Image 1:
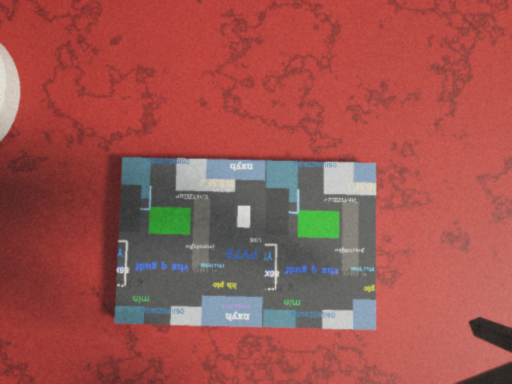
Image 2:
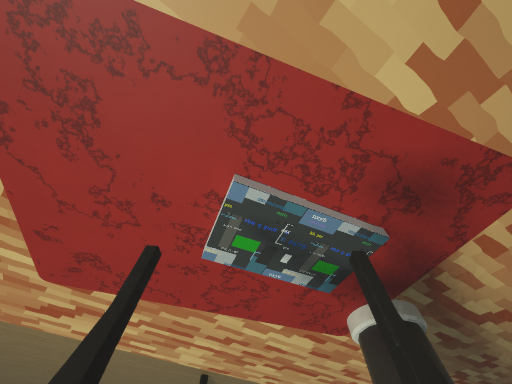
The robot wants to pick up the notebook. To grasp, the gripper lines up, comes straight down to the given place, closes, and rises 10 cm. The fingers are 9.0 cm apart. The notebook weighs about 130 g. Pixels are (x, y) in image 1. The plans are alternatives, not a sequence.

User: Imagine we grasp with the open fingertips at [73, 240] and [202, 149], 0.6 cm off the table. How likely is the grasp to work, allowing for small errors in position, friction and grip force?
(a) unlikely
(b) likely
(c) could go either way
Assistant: a

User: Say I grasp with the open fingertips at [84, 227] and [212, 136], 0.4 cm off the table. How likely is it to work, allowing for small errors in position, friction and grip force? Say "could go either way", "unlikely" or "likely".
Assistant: unlikely

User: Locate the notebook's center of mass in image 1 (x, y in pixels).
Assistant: [247, 242]
